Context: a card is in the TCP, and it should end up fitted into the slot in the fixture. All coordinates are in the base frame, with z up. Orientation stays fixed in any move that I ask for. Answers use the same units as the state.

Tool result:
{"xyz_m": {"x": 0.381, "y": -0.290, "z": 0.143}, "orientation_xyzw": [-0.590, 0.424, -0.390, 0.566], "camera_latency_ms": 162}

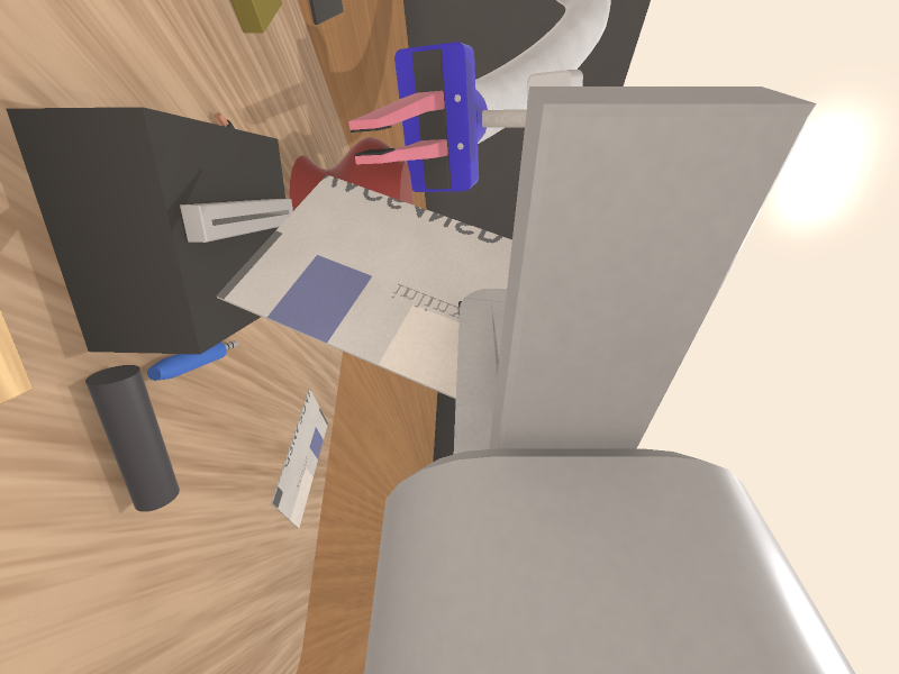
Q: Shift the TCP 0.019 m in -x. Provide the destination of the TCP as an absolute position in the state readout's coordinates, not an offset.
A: {"x": 0.362, "y": -0.290, "z": 0.143}

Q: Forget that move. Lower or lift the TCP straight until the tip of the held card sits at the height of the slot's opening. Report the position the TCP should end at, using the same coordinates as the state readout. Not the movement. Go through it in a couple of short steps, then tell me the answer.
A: Now at {"x": 0.381, "y": -0.290, "z": 0.143}
Move by {"x": 0.000, "y": 0.000, "z": -0.022}
x: 0.381 + 0.000 = 0.381
y: -0.290 + 0.000 = -0.290
z: 0.143 - 0.022 = 0.121
Answer: {"x": 0.381, "y": -0.290, "z": 0.121}
